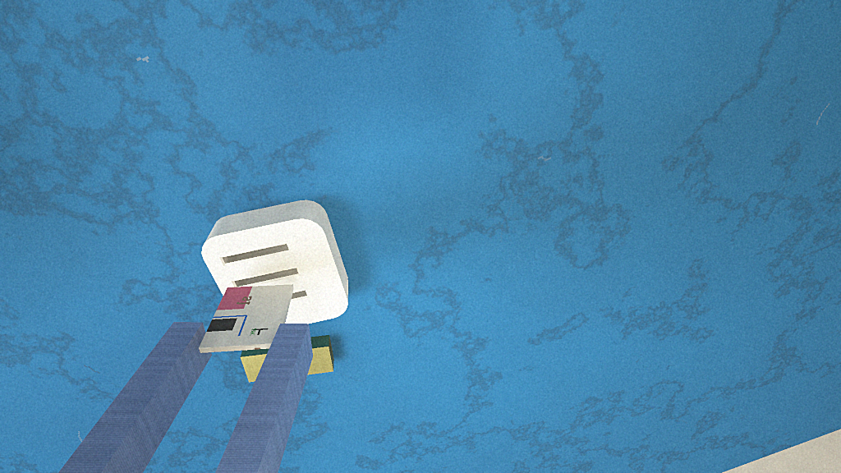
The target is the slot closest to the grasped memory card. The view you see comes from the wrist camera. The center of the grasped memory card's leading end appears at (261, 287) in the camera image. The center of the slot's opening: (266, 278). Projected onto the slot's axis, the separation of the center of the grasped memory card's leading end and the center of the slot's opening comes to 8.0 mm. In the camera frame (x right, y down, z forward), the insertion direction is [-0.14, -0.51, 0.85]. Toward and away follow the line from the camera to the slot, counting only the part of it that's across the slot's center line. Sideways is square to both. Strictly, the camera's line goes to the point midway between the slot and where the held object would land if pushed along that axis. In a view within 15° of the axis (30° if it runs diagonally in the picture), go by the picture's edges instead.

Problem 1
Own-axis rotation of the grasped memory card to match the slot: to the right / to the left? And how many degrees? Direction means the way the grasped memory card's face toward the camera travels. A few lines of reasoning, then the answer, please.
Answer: Across its leading end, its midline runs from (227, 289) to (293, 286)
Matched to the slot, that would run from (229, 294) to (292, 281)
So it's rolled about 11° to the right
Answer: left, 11°
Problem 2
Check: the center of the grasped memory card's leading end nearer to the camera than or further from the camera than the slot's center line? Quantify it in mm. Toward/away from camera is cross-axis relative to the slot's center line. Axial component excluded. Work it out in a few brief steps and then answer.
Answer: Leading end at (261, 287), slot at (266, 278)
Gap along the axis ≈ 8.0 mm
Pushed straight in, it lands at (264, 275)
Its miss has a component of 2.8 px nearer to the camera
Scale that way ≈ 2.03 px/mm
Offset = 2.8 / 2.03 = 1.4 mm
Answer: nearer, 1.4 mm
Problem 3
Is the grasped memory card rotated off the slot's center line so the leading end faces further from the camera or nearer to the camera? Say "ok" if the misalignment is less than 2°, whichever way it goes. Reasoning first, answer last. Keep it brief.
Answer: If it were straight, the grasped memory card would be seen about 39° from end-on
It's seen about 38° from end-on
Its back end leans 39 - 38 = 1° nearer to the camera, so its leading end points further from the camera
Answer: ok
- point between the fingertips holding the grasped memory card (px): (246, 336)
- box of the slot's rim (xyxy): [233, 268, 298, 287]
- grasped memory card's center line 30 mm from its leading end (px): (240, 343)
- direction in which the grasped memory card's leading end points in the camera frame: [-0.12, -0.48, 0.87]
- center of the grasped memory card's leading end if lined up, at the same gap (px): (262, 291)
